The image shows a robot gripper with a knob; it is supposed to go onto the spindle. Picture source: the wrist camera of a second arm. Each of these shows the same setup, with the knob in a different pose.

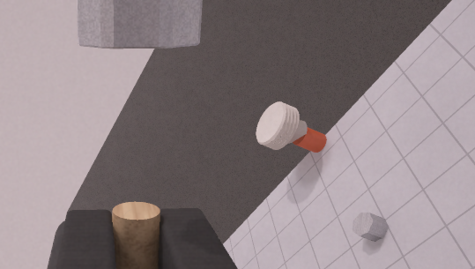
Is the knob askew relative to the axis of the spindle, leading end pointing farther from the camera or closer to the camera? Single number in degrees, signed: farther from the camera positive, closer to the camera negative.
0.0

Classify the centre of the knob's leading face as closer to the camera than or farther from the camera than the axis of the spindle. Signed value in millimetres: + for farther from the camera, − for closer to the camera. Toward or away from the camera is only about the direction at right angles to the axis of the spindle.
0.0

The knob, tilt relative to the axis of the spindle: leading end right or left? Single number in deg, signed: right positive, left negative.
0.0

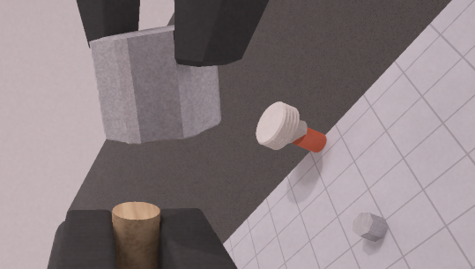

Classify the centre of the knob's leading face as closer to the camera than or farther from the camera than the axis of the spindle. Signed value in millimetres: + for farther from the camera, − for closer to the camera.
-1.3

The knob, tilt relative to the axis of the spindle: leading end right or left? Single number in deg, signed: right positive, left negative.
8.5

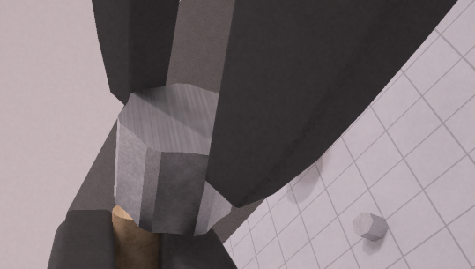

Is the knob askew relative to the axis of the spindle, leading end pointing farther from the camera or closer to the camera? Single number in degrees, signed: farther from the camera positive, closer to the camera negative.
20.3

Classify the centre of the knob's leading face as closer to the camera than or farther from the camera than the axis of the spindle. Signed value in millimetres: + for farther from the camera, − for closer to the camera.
-6.4

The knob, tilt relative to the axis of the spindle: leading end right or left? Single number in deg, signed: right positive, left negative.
-4.1

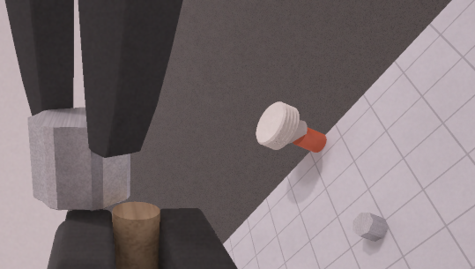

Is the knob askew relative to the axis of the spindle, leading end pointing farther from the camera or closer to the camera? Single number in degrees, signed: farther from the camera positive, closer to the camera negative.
0.0

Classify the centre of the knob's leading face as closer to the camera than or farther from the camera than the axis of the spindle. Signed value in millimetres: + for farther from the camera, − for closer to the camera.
8.8

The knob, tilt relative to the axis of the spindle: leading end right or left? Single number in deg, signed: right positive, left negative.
0.0

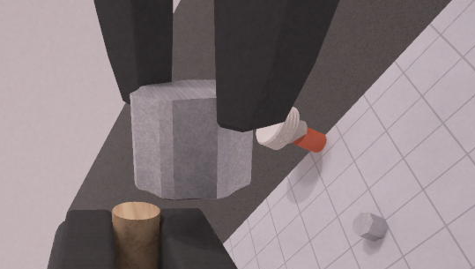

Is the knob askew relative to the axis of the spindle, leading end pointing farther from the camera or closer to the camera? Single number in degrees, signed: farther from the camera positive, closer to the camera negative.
0.7

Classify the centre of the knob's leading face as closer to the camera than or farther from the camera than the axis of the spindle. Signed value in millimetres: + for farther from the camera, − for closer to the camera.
-2.7

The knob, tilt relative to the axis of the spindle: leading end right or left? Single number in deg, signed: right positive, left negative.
3.5

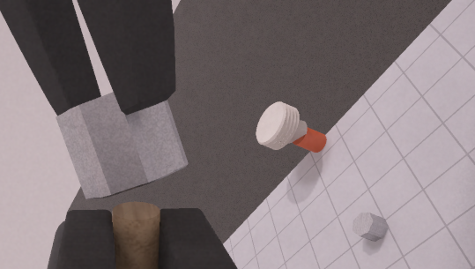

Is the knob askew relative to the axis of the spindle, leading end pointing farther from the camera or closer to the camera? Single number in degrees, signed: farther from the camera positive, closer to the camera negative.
-12.4

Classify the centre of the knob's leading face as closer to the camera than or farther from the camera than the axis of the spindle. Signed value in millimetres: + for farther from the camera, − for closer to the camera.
0.0

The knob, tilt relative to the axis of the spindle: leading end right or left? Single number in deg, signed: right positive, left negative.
19.9

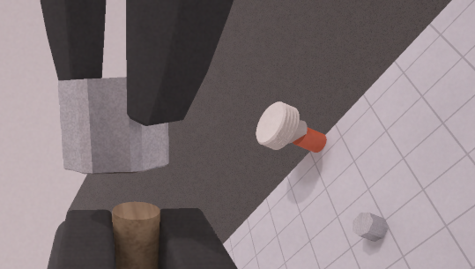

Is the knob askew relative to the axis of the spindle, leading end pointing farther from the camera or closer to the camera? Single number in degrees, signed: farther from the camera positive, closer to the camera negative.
-7.6

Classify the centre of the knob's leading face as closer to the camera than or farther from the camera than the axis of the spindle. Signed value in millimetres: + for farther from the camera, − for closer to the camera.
3.5

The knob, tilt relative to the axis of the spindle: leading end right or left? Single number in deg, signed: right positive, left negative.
2.4

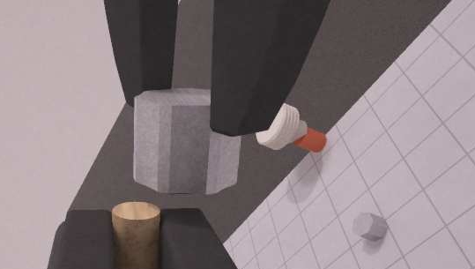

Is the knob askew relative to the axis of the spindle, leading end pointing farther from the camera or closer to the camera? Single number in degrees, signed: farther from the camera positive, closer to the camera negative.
0.0

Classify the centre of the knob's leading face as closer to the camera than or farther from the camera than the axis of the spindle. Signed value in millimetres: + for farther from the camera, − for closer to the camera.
6.7

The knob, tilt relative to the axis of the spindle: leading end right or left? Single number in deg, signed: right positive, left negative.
0.0
